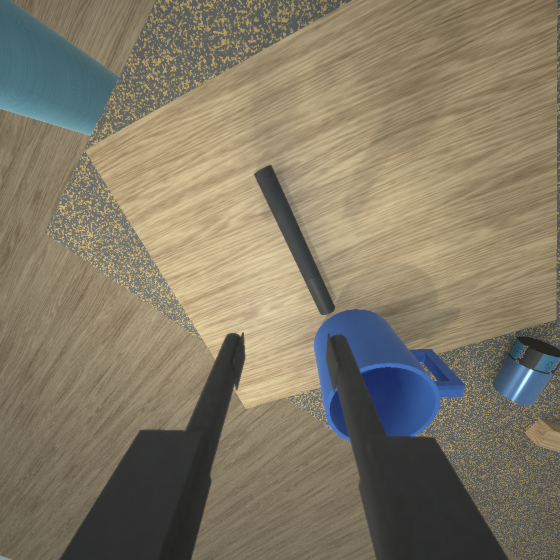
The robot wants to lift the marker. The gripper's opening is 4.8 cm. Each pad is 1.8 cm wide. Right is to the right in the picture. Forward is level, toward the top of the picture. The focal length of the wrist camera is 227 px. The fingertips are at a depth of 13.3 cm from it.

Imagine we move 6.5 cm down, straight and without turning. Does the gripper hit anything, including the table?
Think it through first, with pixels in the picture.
Path of the gripper's tip: [285, 345] to [285, 298]
Height above the table: 9.9 cm to 3.4 cm
Nothing is in the way.
Answer: No.

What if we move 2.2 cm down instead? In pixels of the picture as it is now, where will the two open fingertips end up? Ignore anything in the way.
[250, 324] and [321, 325]

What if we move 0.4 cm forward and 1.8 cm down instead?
[249, 322] and [322, 323]

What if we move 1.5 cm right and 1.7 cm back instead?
[270, 369] and [349, 370]

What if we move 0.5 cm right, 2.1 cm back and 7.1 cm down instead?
[264, 315] and [317, 316]
